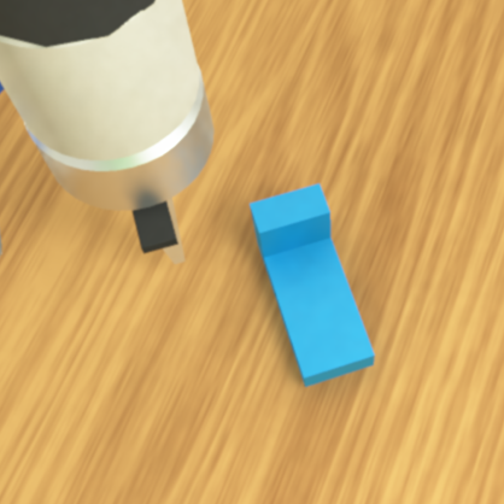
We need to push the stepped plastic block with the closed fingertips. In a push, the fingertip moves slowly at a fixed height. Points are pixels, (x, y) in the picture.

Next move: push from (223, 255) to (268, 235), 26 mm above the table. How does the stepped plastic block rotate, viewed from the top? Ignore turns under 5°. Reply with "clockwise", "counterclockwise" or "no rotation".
clockwise
